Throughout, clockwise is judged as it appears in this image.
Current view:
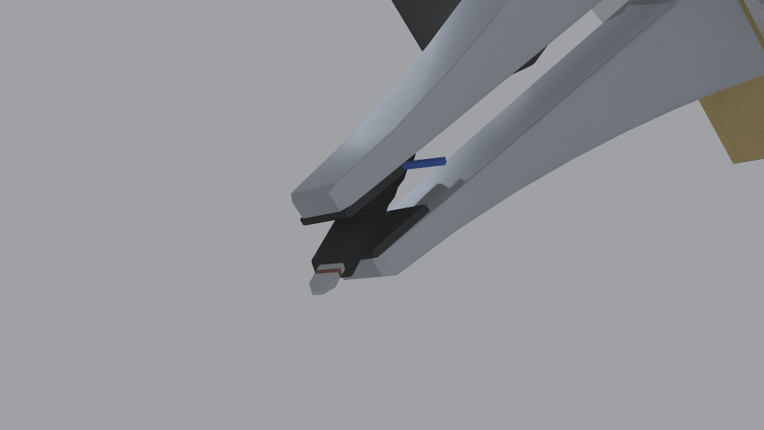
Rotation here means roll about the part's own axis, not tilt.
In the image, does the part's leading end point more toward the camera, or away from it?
Toward
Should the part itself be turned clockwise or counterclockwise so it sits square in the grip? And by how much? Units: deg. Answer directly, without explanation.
19 degrees counterclockwise
